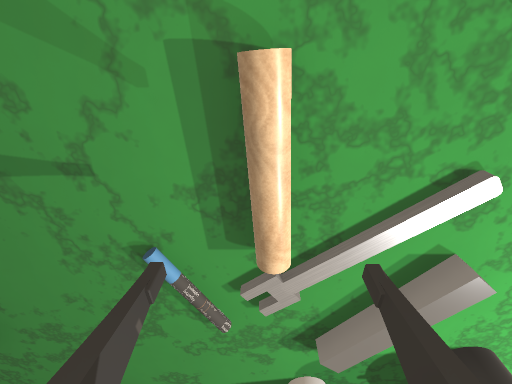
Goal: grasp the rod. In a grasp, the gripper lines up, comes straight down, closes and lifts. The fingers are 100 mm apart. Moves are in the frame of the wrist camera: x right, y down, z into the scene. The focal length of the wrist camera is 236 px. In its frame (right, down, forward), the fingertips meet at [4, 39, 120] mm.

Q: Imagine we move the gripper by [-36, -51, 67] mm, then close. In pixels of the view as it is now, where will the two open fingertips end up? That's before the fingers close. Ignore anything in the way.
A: [152, 177] and [278, 177]

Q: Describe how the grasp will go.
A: A finger hits the rod on the way in.

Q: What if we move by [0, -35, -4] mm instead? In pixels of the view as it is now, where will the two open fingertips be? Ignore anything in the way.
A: [162, 200] and [366, 201]

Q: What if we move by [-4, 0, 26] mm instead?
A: [175, 255] and [337, 256]

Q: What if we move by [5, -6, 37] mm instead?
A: [194, 241] and [344, 242]

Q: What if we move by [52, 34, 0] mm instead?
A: [267, 335] and [467, 339]

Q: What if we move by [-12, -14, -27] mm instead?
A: [108, 256] and [363, 258]

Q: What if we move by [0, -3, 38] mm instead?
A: [187, 245] and [337, 246]

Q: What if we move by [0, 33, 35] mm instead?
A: [186, 300] and [338, 302]

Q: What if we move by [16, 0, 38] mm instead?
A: [211, 250] and [361, 251]
